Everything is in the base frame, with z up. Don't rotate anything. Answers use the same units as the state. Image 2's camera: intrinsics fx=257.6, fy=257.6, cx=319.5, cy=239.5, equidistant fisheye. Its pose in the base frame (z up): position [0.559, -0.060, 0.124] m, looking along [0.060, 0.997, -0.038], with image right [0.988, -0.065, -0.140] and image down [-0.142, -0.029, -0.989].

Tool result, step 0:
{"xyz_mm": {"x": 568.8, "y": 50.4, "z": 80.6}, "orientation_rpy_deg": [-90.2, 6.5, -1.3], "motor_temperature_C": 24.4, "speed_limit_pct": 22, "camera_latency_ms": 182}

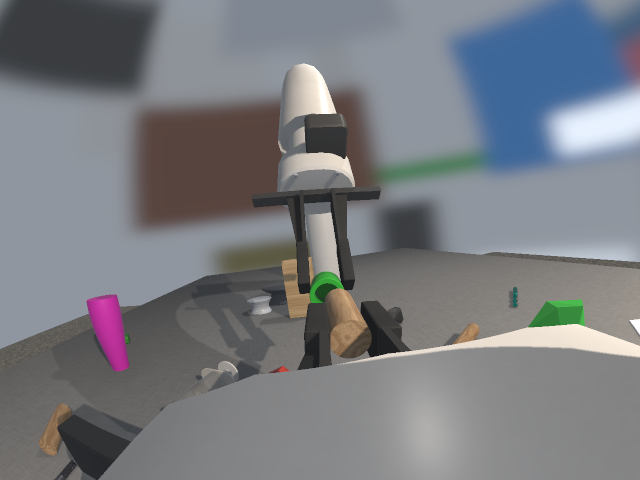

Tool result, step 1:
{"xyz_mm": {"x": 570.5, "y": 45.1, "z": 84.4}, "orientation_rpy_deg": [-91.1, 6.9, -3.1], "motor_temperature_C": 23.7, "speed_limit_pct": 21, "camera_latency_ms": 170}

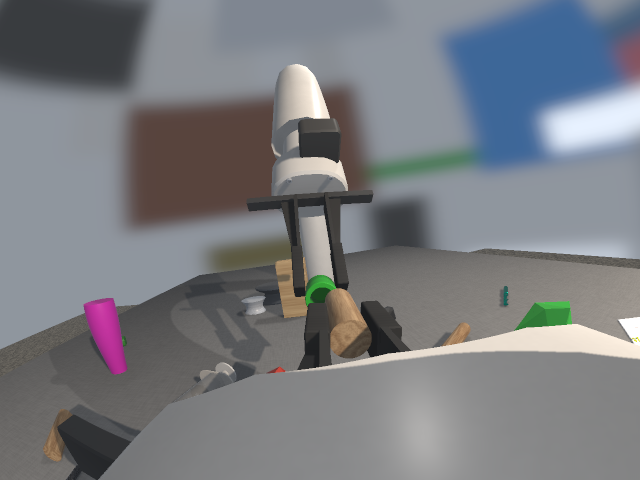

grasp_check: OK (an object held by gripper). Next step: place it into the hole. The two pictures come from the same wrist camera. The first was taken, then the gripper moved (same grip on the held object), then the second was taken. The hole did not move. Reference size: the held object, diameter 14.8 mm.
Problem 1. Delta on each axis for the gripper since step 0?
{"x": 1.7, "y": -5.3, "z": 3.8}
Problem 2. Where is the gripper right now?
{"x": 570.5, "y": 45.1, "z": 84.4}
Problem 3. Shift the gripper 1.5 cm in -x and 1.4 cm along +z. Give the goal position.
{"x": 555.5, "y": 45.1, "z": 98.4}
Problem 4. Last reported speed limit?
21%
